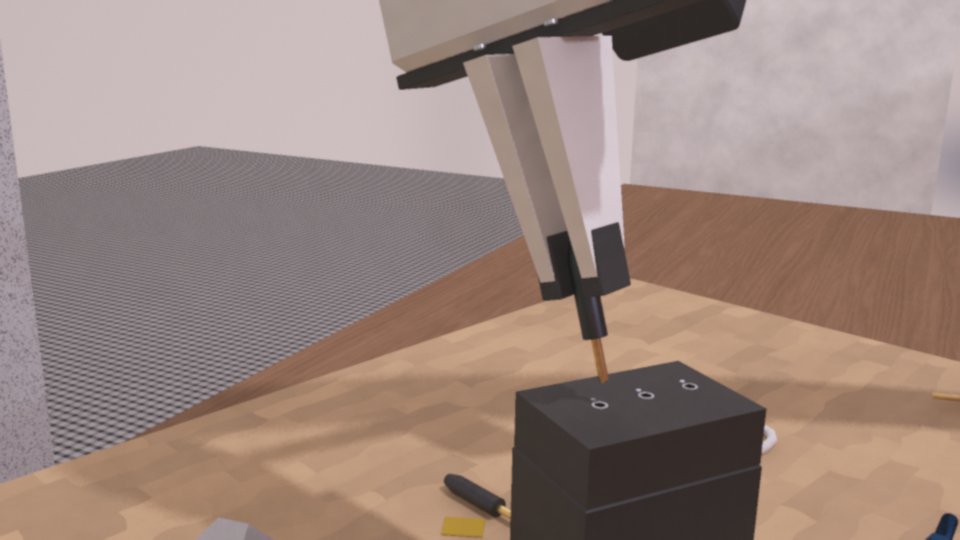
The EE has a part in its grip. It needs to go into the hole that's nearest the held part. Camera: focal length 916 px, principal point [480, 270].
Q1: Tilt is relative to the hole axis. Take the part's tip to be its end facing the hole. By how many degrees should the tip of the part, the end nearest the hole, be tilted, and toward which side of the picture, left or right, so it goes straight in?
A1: 14° to the left
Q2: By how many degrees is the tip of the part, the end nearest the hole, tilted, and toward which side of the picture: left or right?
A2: 14° to the right
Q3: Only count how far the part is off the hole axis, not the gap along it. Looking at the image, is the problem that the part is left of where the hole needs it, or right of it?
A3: It's right of it.
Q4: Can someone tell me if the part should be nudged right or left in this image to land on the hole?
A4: It should be nudged left.
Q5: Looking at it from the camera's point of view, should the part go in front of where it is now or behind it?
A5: front
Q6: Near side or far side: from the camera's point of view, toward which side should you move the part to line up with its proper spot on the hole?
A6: Near side
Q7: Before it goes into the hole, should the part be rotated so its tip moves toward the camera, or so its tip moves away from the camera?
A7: It should be rotated so its tip moves away from the camera.
